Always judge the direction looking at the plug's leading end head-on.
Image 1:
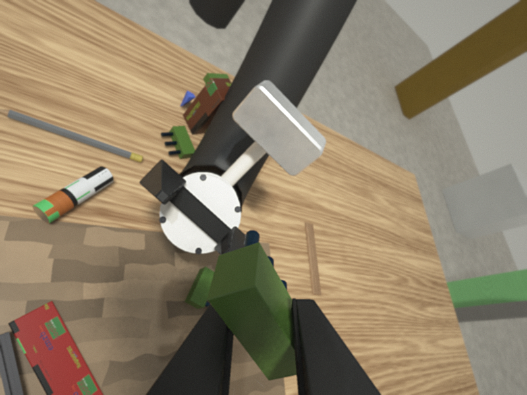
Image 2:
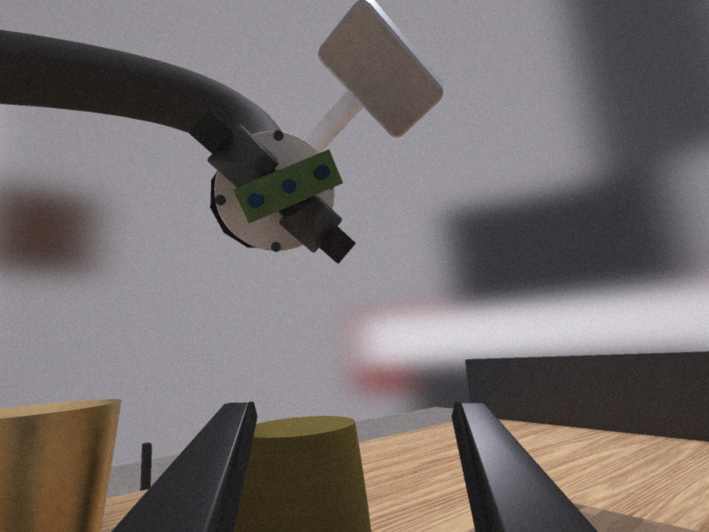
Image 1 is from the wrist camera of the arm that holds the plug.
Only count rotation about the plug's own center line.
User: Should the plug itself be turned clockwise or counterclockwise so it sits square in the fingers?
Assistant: counterclockwise
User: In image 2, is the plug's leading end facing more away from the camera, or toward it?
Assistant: toward
